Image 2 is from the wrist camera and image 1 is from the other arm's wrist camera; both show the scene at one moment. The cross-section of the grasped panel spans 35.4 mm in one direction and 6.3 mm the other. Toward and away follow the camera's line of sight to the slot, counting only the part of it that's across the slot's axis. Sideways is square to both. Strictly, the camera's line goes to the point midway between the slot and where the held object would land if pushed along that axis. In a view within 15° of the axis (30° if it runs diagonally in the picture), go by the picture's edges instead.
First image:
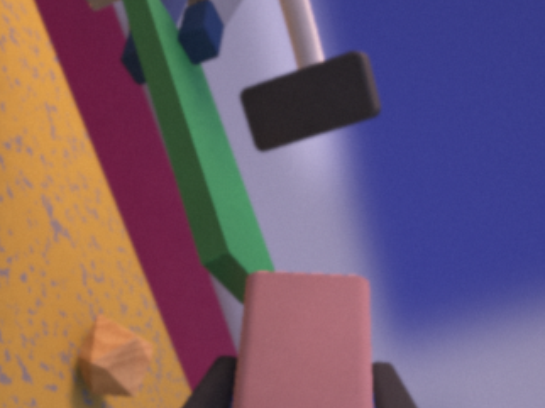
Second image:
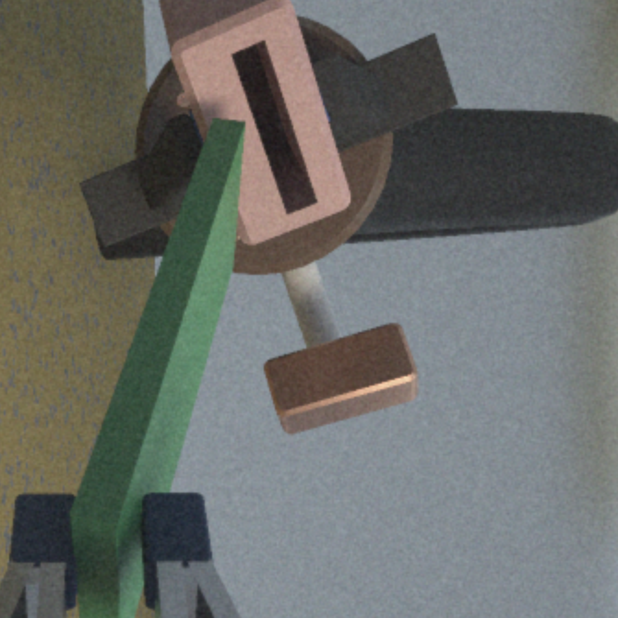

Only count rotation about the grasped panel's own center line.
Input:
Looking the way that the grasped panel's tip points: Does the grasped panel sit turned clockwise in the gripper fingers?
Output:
No
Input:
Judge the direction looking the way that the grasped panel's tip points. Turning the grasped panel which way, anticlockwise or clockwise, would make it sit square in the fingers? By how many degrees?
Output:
Clockwise, 2°
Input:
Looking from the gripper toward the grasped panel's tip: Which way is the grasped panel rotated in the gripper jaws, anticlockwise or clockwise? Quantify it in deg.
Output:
Anticlockwise, 2°
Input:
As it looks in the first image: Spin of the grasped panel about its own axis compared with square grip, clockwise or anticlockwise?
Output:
Clockwise
